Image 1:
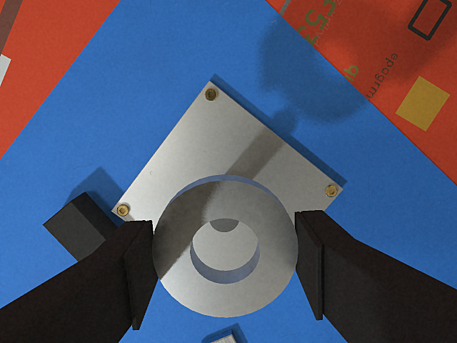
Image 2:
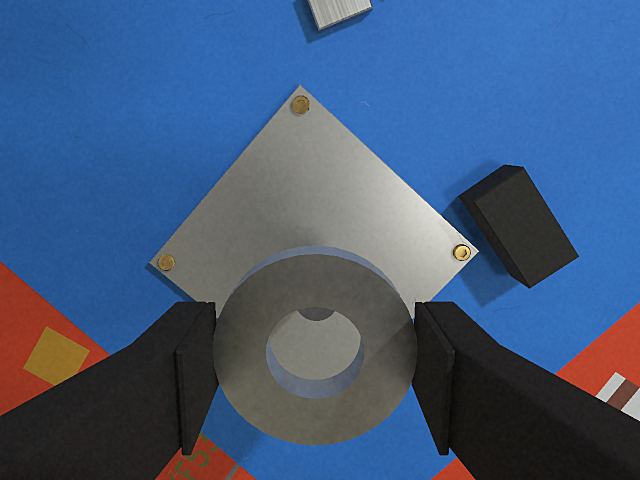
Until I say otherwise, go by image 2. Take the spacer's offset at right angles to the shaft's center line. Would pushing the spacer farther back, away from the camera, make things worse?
Yes

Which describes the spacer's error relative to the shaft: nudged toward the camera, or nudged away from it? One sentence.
It's nudged away from the camera.
